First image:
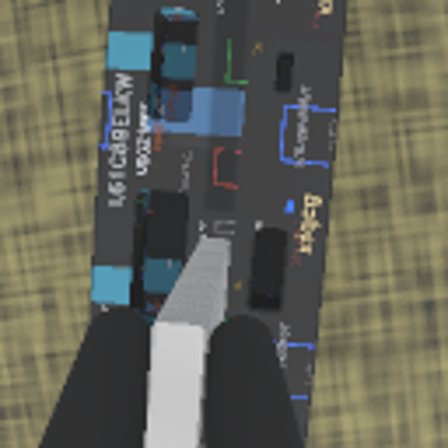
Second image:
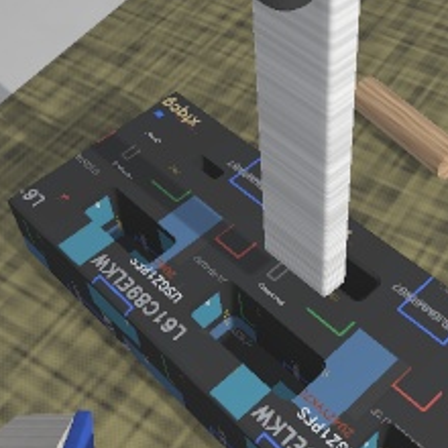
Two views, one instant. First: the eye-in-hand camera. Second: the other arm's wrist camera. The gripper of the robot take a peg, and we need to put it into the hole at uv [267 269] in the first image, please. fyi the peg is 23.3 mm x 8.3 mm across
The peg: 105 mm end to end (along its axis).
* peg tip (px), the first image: x=212, y=279
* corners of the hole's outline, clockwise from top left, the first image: x=255, y=226, x=287, y=229, x=280, y=310, x=248, y=308
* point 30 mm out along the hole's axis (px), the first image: x=264, y=285
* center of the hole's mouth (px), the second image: x=337, y=266
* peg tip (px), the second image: x=304, y=263
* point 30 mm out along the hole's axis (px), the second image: x=337, y=199
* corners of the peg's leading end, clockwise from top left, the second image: x=263, y=247, x=285, y=231, x=346, y=279, x=324, y=297
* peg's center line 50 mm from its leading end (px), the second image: x=304, y=128
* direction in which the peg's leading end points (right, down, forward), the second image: [0.02, 0.70, 0.72]
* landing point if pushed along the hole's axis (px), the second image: x=306, y=300
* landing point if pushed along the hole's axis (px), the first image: x=217, y=270

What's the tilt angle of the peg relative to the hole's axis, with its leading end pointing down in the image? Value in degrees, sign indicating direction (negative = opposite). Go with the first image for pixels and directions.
-0.9

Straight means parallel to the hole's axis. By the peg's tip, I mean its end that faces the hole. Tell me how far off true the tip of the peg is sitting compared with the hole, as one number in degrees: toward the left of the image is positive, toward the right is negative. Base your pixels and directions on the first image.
2.0°

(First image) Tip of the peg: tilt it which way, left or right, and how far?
2.0° to the right

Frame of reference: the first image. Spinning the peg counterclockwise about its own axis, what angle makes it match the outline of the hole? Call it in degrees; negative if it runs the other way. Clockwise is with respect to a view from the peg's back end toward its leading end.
0.0
